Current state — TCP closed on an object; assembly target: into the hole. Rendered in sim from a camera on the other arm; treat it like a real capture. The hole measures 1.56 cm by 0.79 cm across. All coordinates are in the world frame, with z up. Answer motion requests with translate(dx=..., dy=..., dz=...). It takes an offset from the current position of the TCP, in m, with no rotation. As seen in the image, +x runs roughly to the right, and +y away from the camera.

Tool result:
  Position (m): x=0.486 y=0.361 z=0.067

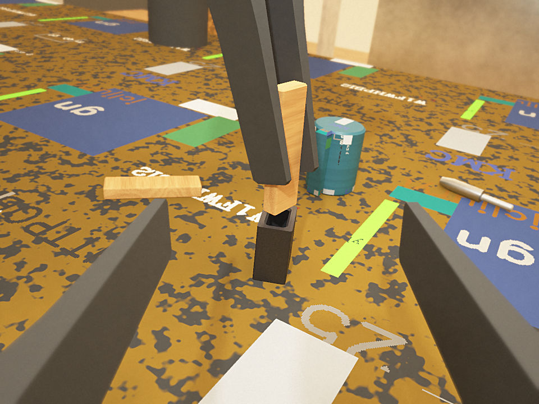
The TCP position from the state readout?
x=0.486 y=0.361 z=0.067
